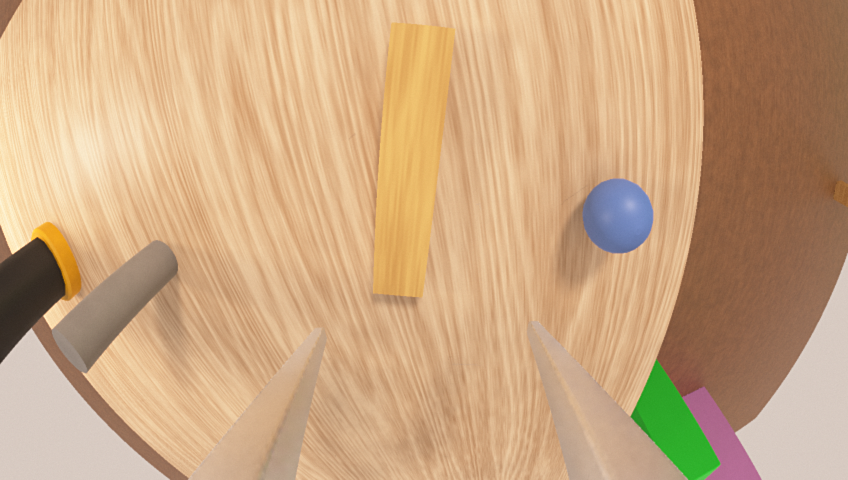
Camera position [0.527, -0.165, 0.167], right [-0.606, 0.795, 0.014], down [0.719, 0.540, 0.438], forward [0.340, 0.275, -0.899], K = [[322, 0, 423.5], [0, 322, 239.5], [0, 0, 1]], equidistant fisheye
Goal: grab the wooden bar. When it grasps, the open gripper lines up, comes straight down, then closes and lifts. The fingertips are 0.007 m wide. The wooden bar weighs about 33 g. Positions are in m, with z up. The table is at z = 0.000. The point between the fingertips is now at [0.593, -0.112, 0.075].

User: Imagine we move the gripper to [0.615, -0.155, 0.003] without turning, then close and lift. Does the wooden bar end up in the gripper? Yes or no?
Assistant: No

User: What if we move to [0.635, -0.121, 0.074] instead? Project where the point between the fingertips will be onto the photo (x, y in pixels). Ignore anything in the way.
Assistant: [354, 375]

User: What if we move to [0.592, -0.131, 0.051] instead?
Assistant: [392, 273]

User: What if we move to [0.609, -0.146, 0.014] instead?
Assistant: [355, 244]

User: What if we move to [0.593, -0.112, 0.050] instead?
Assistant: [425, 295]

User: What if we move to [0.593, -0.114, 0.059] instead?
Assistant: [422, 305]

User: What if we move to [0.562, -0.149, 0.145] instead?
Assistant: [359, 425]

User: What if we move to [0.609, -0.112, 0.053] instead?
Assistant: [404, 321]

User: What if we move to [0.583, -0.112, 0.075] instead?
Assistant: [443, 316]
